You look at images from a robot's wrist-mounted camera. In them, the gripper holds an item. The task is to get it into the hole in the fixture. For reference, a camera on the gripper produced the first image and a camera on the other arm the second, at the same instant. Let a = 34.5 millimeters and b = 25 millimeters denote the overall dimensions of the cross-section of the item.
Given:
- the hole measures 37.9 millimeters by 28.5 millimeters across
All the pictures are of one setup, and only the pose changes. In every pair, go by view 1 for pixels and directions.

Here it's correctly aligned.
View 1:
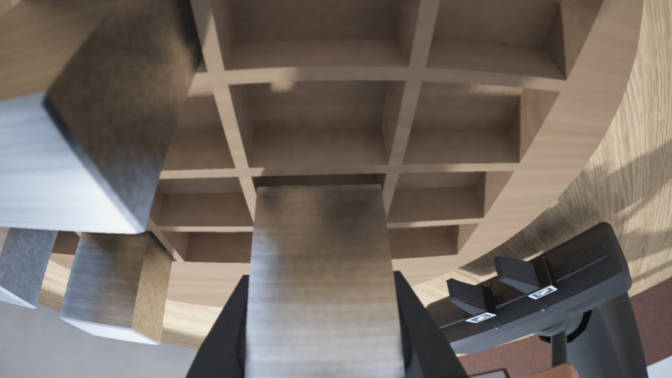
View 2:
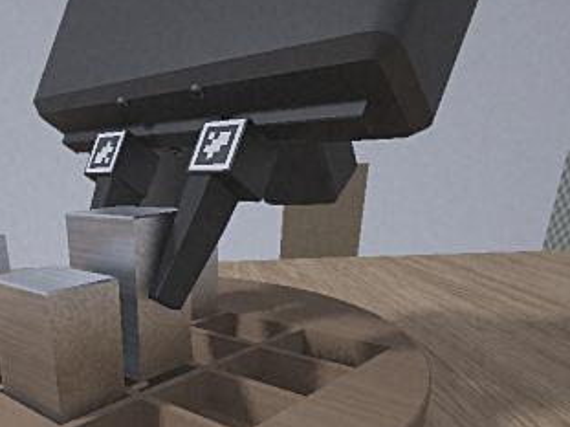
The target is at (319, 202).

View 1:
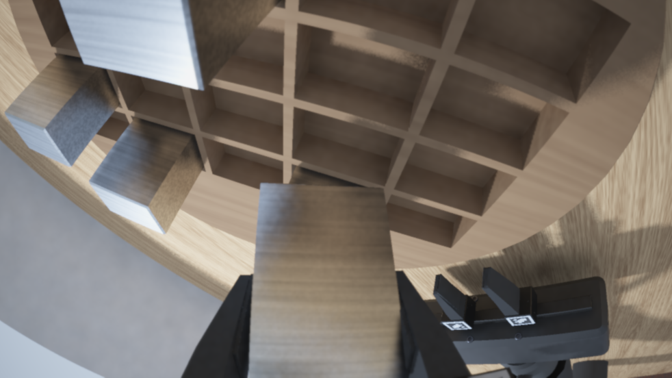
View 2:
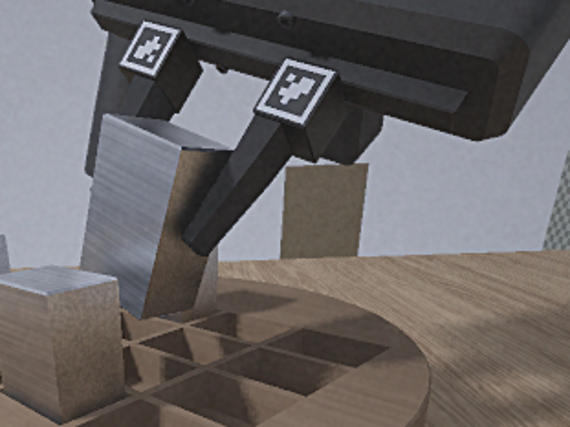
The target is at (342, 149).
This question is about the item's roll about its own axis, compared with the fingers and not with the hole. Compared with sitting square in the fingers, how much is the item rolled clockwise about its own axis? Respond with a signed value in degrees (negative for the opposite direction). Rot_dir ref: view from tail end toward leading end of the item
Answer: +7
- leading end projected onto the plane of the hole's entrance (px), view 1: (341, 144)

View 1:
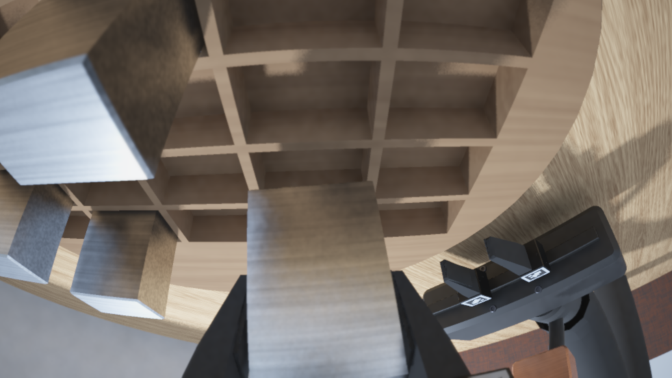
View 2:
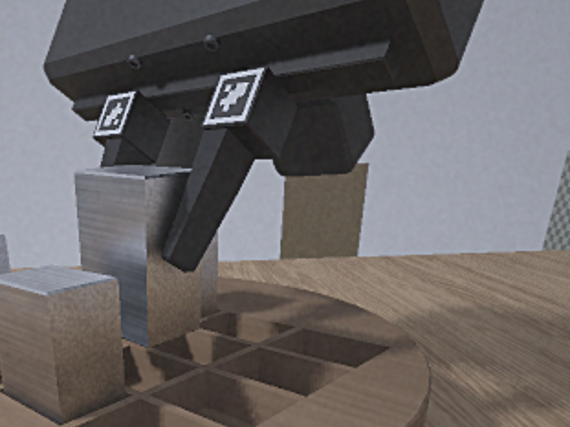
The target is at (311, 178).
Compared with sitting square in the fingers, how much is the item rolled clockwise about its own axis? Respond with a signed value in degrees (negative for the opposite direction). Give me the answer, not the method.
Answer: 0
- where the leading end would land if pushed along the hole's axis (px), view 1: (311, 170)

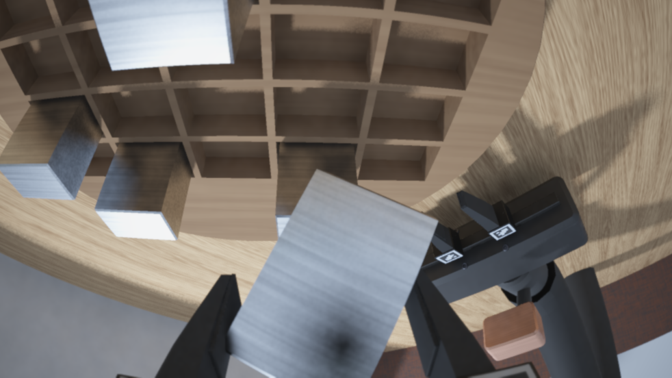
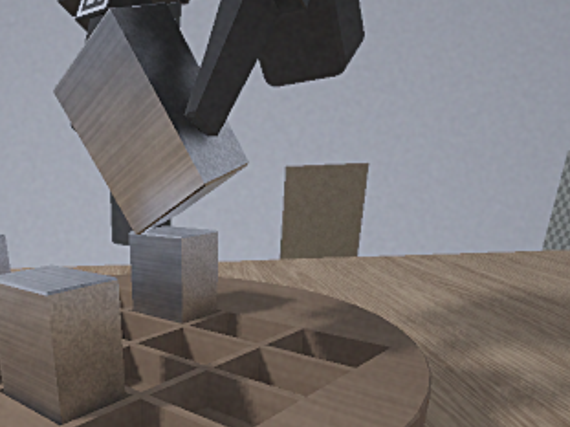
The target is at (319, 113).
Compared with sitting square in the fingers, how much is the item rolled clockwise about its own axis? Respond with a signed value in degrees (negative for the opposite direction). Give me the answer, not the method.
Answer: -3
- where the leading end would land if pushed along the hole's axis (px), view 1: (356, 85)

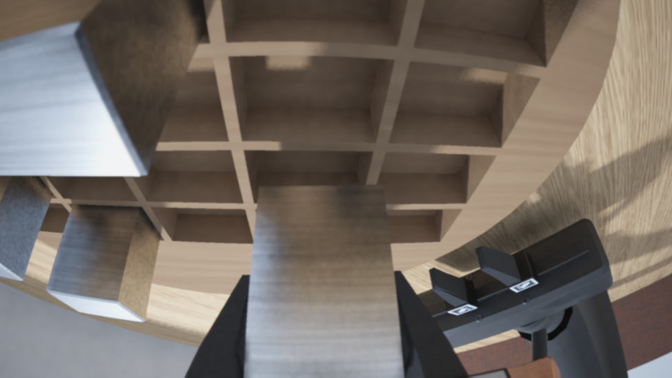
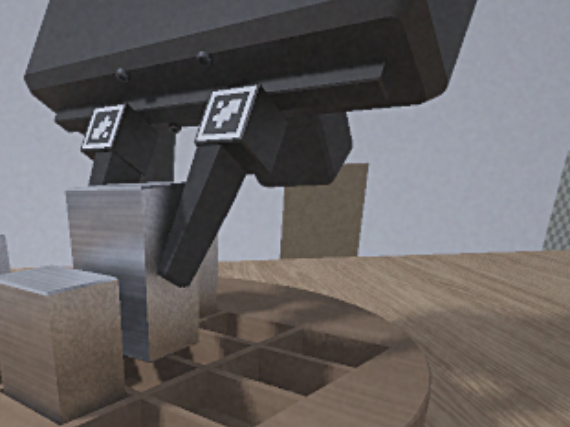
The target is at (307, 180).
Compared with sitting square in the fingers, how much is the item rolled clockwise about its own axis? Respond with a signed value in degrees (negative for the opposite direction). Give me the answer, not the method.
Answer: 0
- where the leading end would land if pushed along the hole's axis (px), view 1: (320, 182)

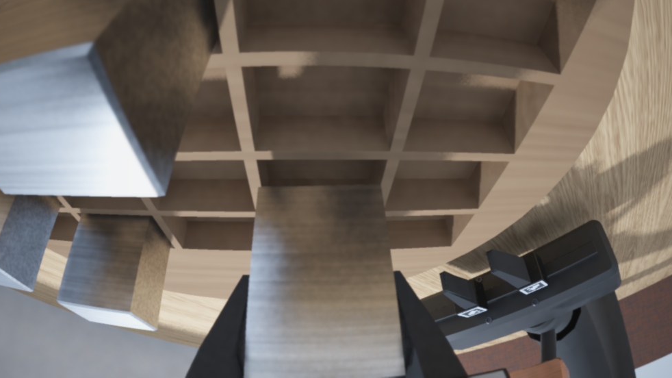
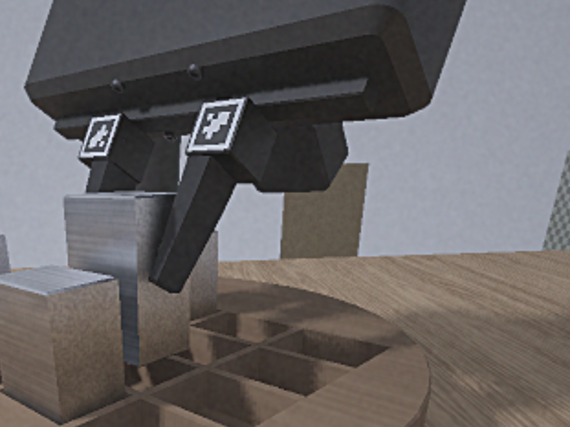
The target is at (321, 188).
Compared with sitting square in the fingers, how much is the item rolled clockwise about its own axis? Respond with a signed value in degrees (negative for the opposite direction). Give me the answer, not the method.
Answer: 0
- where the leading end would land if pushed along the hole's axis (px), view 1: (319, 190)
